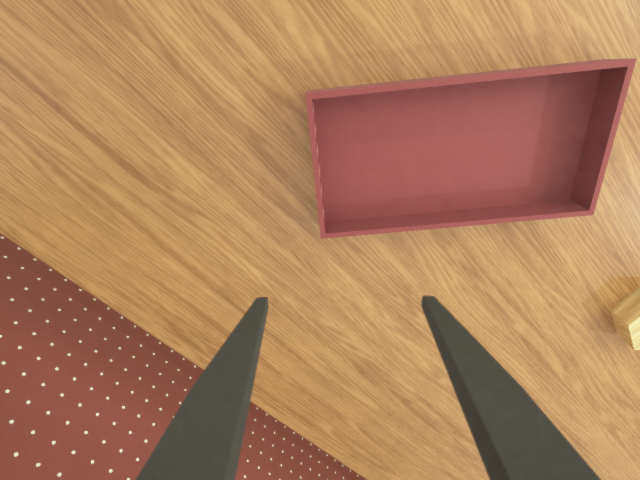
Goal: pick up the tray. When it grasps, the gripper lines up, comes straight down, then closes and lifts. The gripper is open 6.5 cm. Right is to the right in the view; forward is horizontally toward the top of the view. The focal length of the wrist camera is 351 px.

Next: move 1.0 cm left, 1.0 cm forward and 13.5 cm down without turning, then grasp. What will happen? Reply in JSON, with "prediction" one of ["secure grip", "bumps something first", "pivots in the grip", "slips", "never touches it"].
{"prediction": "secure grip"}

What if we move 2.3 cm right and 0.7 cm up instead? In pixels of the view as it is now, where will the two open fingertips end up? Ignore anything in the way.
(323, 312) and (484, 310)

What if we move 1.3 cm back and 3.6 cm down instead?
(278, 280) and (400, 279)

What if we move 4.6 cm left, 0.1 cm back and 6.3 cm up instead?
(61, 448) and (308, 446)

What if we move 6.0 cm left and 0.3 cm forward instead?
(124, 296) and (279, 294)

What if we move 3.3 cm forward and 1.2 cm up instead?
(257, 244) and (443, 243)

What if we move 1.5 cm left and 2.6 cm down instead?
(244, 269) and (377, 267)

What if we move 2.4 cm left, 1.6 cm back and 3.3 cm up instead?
(191, 394) and (372, 393)

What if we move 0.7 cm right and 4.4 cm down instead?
(291, 251) and (413, 250)
